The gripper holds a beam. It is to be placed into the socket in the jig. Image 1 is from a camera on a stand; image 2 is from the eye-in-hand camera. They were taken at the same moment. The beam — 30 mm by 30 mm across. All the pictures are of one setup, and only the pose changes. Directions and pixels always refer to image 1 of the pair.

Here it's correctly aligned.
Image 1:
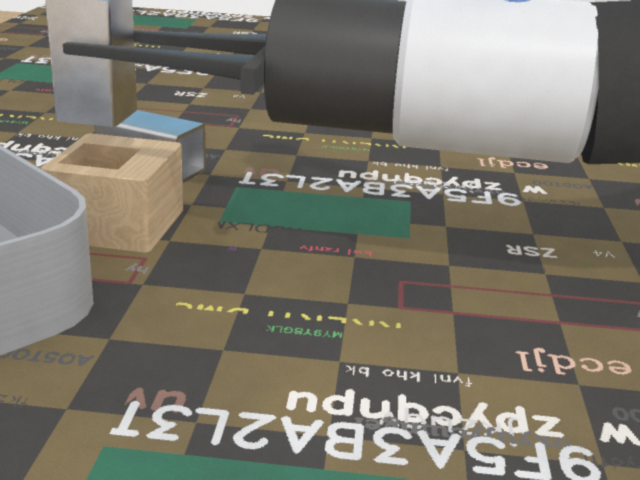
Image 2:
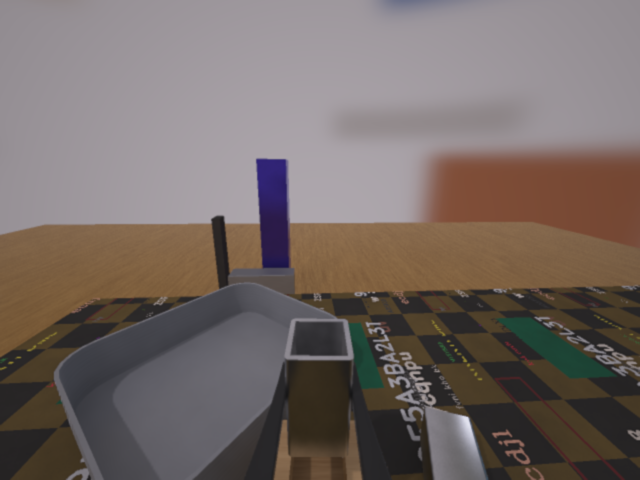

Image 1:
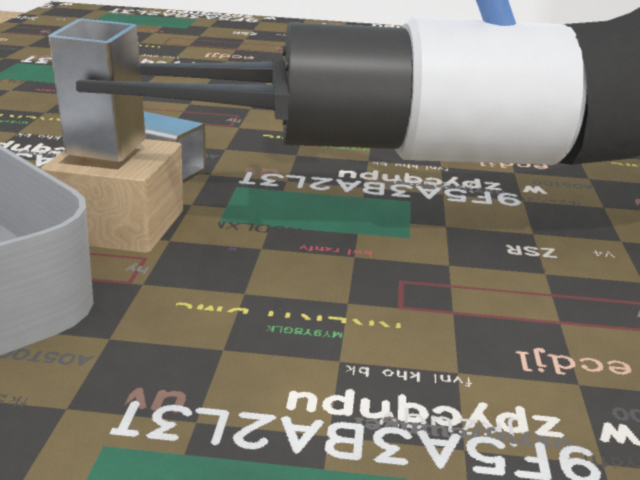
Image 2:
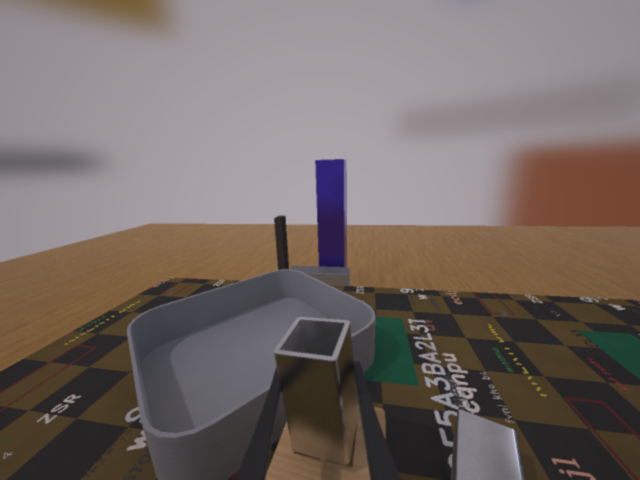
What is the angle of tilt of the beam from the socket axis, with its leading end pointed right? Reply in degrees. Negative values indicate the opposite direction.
2
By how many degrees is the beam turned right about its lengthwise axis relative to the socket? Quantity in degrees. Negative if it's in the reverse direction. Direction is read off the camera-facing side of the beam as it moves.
-4
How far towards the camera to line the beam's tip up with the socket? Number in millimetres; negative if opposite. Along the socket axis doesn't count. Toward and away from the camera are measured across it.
-1
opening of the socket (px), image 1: (100, 155)
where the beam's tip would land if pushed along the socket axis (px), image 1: (107, 156)

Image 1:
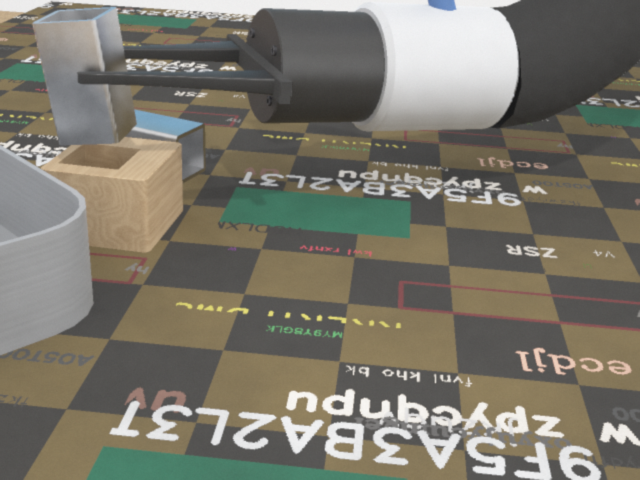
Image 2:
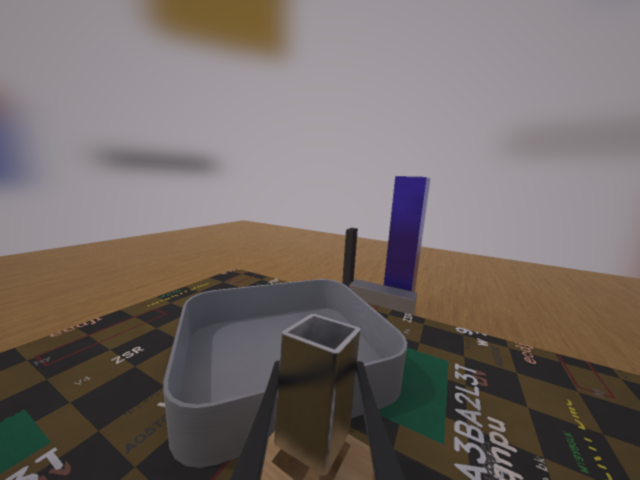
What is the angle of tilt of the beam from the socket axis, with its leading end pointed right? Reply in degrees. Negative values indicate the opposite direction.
7
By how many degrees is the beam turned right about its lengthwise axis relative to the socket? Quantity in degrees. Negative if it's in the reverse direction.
3
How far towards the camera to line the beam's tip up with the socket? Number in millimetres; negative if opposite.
0
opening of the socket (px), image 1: (100, 155)
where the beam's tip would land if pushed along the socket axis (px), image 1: (100, 155)

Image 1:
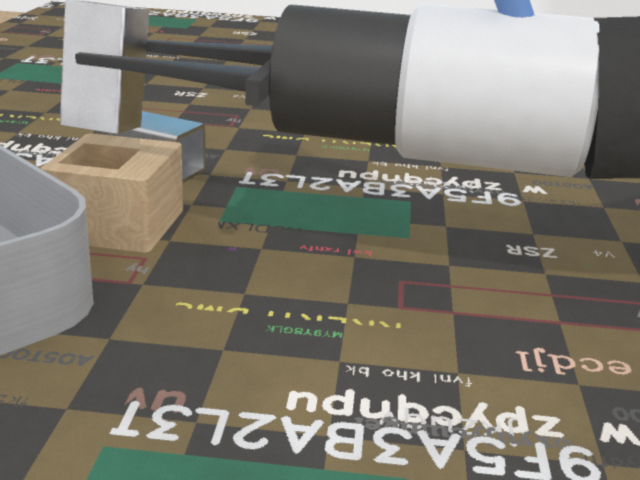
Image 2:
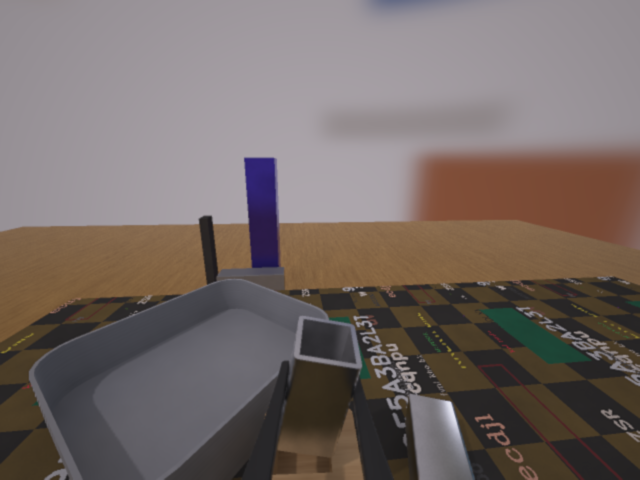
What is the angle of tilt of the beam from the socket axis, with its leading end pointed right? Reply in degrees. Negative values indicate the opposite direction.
-7
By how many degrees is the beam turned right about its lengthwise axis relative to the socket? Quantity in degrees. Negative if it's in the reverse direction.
-2
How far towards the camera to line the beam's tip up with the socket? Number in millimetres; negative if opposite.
1
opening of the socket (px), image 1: (100, 155)
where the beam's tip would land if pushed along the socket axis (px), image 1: (103, 154)

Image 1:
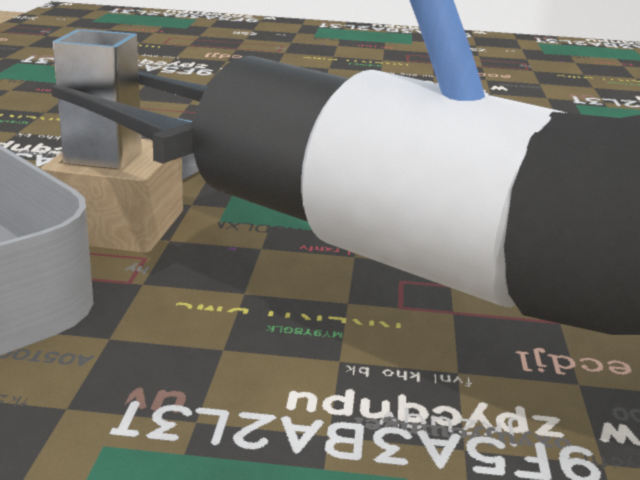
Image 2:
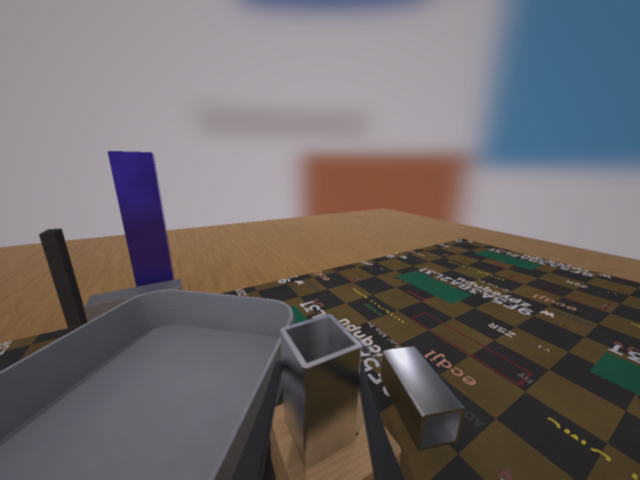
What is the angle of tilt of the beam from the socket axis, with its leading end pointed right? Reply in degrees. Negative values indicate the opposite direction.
0
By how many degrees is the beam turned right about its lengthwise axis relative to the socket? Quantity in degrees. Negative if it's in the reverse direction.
2
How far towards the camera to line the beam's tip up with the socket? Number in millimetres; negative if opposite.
-3
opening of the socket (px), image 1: (100, 155)
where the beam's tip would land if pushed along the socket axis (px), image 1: (103, 158)

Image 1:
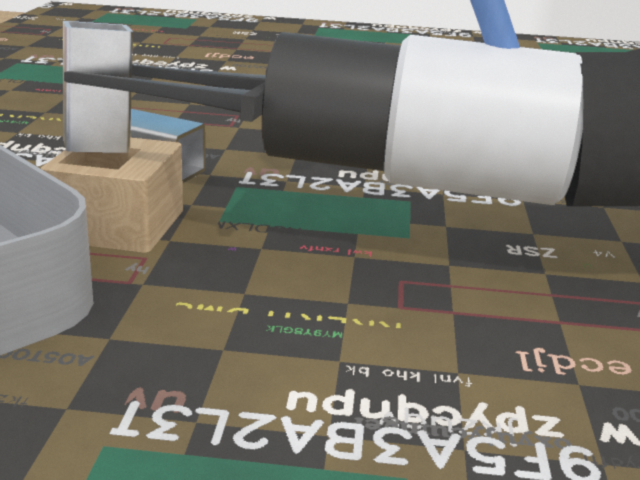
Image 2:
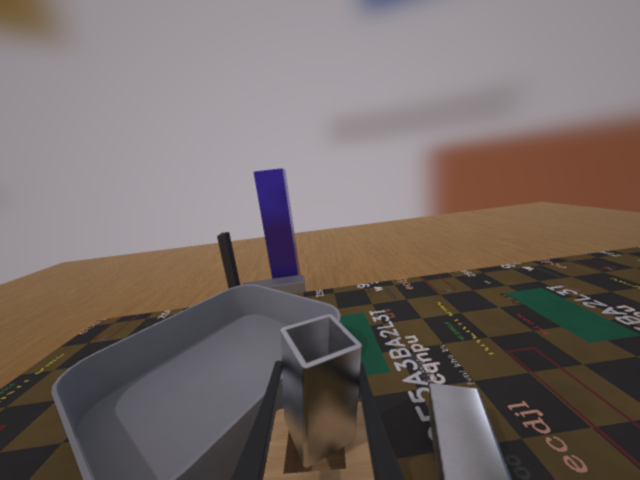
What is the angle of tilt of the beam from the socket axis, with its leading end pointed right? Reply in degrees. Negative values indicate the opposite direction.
-4
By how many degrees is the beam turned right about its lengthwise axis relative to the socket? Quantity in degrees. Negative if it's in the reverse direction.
28
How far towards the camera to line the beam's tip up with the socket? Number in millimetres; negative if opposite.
3
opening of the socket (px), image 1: (100, 155)
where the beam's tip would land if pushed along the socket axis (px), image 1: (96, 153)
